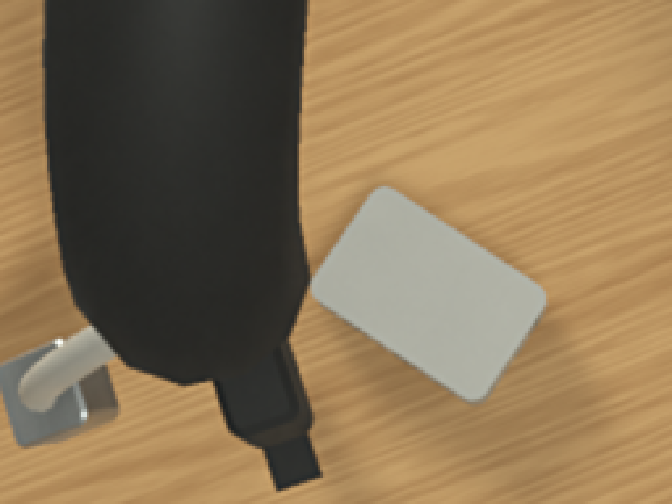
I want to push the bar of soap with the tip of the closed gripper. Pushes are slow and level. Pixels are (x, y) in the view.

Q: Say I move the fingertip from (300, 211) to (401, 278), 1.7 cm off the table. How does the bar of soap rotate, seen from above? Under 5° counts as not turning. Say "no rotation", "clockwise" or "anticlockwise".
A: no rotation

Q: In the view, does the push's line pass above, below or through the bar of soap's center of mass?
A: Through it

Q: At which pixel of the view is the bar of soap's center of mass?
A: (429, 296)
